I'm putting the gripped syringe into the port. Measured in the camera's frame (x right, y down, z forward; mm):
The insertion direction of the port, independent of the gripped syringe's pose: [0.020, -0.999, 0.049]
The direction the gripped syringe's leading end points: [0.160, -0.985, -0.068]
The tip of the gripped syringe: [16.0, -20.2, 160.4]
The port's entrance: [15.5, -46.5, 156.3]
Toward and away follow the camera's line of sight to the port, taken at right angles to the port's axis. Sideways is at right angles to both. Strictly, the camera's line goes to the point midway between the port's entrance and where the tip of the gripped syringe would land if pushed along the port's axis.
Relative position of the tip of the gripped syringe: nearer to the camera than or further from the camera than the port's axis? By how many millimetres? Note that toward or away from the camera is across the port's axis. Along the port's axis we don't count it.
further, 5.4 mm
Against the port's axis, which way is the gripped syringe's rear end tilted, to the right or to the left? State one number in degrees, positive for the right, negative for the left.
-9
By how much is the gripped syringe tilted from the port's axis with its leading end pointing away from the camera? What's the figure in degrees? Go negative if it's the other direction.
-6
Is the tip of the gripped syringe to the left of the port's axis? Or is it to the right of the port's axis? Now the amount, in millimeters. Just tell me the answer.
right, 0.5 mm
